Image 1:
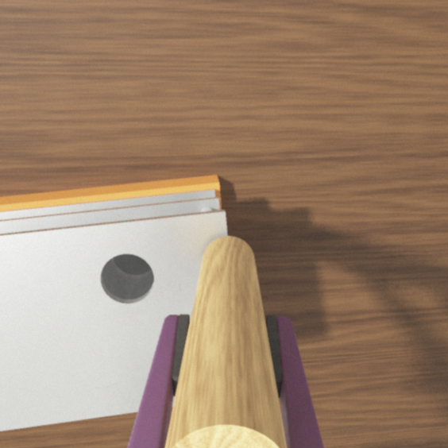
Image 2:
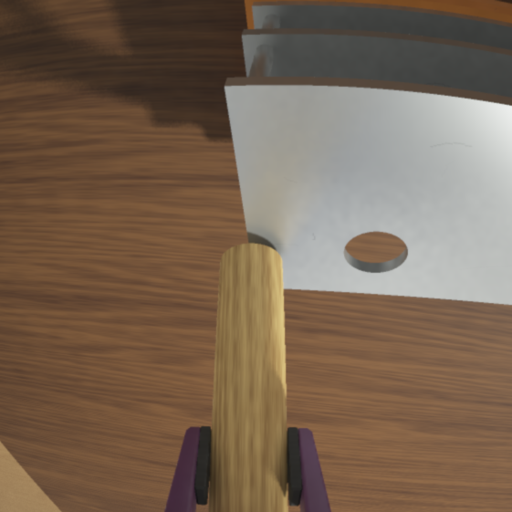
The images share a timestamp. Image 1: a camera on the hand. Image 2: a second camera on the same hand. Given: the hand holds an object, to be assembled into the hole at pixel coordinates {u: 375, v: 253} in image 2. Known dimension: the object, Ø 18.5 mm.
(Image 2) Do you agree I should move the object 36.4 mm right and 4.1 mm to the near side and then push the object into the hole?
Not yet. Swing the object's back end 6° left, pivoting on its leading end. Then make that move, and guide it straight in.
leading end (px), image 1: (228, 261)
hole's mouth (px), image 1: (127, 279)
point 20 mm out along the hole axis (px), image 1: (120, 300)
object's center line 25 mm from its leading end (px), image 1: (228, 285)
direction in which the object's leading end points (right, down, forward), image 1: [0.00, -0.25, 0.97]
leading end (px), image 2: (251, 263)
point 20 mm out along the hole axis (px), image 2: (378, 310)
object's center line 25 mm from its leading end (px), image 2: (250, 337)
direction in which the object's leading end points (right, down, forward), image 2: [0.01, -0.89, 0.46]
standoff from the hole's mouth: 3.4 mm
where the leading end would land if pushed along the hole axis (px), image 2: (252, 254)
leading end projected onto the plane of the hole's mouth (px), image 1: (227, 258)
